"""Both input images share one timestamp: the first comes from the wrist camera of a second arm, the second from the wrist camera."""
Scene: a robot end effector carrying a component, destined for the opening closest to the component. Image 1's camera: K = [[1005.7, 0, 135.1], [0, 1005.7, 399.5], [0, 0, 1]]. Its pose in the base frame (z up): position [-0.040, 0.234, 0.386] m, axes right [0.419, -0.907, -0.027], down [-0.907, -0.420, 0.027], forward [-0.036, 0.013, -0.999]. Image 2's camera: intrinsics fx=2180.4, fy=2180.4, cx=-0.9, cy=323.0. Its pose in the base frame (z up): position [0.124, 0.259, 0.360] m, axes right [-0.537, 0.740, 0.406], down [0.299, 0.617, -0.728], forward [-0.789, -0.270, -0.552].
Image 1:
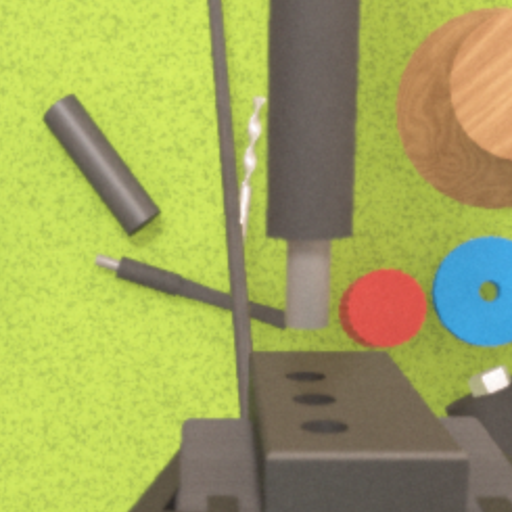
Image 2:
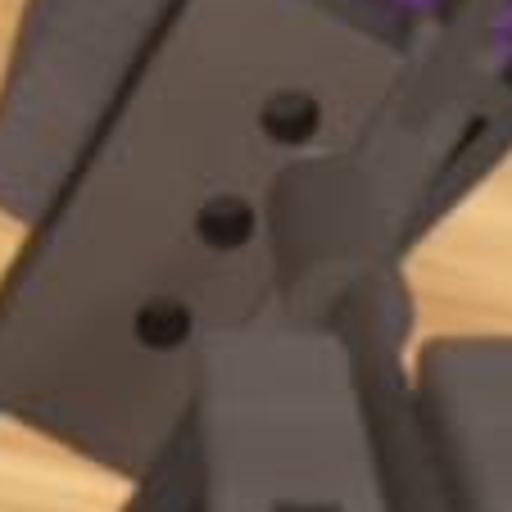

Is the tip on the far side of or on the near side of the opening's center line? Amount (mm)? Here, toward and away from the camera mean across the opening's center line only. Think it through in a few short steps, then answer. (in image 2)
Image 2: tip at (312, 174), opening at (290, 117)
Image 1: tip at (306, 325), opening at (324, 426)
Let g be the gap along the axis, d the offset away from image 2's camera, and s the offset to the right in image 2
s ≈ 0.5 mm
In image 2 it looks 4.8 mm out along the axis: 0.27 g + 0.96 d - 0.01 s = 4.8
In image 1 it looks 10.2 mm out along the axis: 0.96 g + 0.18 d - 0.23 s = 10.2
Solving: g = 10.4 mm, d = 2.1 mm
So: far side, 2.1 mm
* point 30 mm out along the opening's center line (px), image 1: (332, 124)
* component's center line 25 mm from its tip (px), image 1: (312, 65)
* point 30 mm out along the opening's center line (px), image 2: (318, 227)
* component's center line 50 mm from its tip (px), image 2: (376, 419)
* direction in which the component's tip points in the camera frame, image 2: [0.06, -0.35, 0.94]
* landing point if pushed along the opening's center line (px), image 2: (302, 139)
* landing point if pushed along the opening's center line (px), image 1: (304, 423)
